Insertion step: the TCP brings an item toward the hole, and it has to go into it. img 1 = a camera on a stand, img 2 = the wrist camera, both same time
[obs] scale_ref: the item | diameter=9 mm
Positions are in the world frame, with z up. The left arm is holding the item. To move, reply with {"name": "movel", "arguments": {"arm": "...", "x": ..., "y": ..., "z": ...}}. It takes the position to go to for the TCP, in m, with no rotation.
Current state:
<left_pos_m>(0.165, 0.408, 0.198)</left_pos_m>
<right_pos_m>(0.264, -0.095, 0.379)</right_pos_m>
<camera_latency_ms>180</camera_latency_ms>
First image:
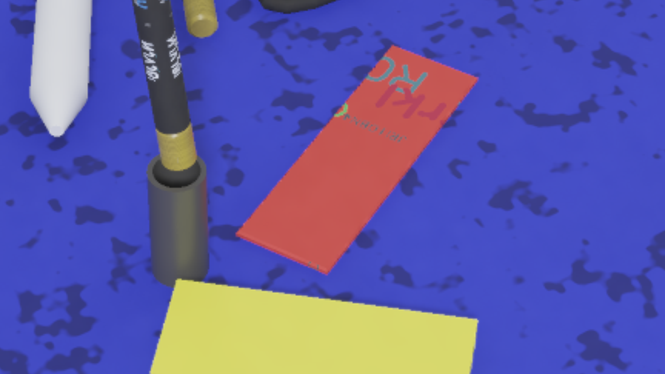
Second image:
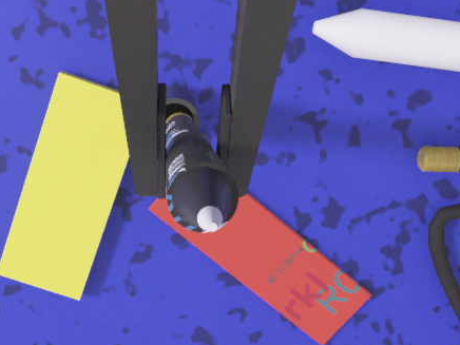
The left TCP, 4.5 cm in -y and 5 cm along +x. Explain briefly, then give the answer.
Now at (0.165, 0.408, 0.198)
Move by (0.050, -0.045, 0.000)
x: 0.165 + 0.050 = 0.215
y: 0.408 - 0.045 = 0.363
z: 0.198 + 0.000 = 0.198
So: {"name": "movel", "arguments": {"arm": "left", "x": 0.215, "y": 0.363, "z": 0.198}}
